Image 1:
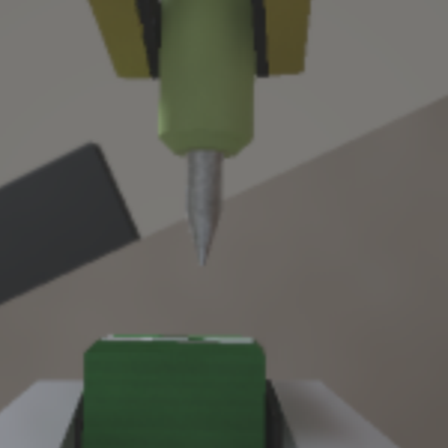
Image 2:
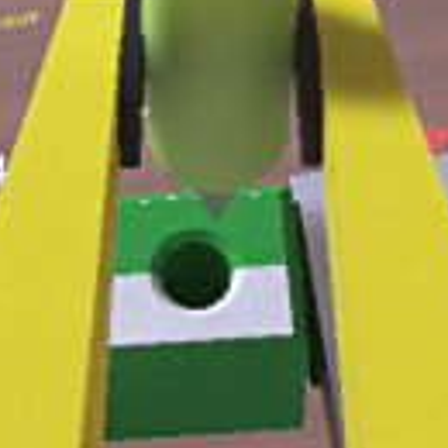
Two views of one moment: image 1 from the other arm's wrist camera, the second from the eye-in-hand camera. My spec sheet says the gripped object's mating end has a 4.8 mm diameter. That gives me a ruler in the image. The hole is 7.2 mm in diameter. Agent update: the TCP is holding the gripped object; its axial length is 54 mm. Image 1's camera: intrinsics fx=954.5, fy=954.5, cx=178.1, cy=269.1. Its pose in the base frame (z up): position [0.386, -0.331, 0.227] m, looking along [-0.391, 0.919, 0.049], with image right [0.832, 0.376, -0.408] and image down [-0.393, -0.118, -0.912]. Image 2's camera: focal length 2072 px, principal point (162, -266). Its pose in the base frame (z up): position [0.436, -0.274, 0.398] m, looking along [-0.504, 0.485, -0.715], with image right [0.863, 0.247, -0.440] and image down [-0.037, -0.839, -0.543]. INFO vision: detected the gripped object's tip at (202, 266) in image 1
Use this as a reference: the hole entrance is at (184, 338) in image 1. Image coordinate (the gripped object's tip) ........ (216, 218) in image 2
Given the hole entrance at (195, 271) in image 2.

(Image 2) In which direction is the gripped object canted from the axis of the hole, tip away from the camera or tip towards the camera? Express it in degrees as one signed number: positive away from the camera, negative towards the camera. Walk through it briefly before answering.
If it were straight, the gripped object would be seen about 26° from end-on
It's seen about 27° from end-on
Its rear end leans 27 - 26 = 1° away from the camera, so its tip points towards the camera
Answer: -1
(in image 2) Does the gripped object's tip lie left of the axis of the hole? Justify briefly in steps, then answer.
Tip at (216, 218), hole at (195, 271)
Gap along the axis ≈ 9.3 mm
Pushed straight in, it lands at (216, 261)
Its miss has a component of 21.0 px right
Scale that way ≈ 10.29 px/mm
Offset = 21.0 / 10.29 = 2.0 mm
Answer: No
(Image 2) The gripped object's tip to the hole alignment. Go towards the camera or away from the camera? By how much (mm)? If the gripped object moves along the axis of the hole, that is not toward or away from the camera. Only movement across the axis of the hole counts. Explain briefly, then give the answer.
Image 2: tip at (216, 218), hole at (195, 271)
Image 1: tip at (202, 266), hole at (184, 338)
Let g be the gap along the axis, d the offset away from image 2's camera, and s the offset to the right in image 2
s ≈ 2.0 mm
In image 2 it looks 4.8 mm out along the axis: 0.42 g + 0.91 d - 0.01 s = 4.8
In image 1 it looks 9.3 mm out along the axis: 1.0 g + 0.04 d - 0.01 s = 9.3
Solving: g = 9.3 mm, d = 1.0 mm
Answer: Towards, 1.0 mm
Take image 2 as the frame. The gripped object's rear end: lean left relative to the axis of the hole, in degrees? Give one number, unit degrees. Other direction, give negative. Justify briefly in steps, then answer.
Tip at (216, 218)
30 mm back along its center line: (219, 47)
If it were straight, that would be at (216, 53)
The difference has a component of 3.1 px right
At about 12.09 px/mm, that's 3.1 / 12.09 = 0.3 mm
Its rear end leans asin(0.3 / 30) = 1° that way, so its tip points left
Answer: -1
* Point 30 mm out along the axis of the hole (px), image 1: (188, 105)
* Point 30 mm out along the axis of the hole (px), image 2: (192, 120)
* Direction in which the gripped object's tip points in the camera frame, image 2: [0.01, 0.65, 0.76]
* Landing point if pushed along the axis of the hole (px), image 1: (201, 338)
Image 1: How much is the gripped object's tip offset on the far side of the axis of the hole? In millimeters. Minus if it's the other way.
0.8
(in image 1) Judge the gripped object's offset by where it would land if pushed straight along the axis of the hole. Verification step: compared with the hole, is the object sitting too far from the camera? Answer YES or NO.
YES
